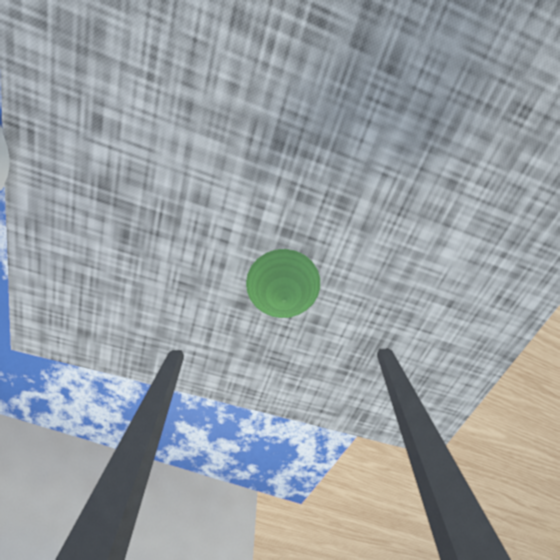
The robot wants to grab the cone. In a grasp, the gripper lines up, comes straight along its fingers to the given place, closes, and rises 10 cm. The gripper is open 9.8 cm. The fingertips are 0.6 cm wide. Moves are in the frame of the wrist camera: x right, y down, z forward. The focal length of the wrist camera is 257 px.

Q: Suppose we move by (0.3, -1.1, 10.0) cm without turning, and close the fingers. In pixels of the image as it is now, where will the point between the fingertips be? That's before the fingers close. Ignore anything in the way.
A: (283, 308)

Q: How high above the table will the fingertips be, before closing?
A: 2.8 cm

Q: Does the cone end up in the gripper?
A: No.
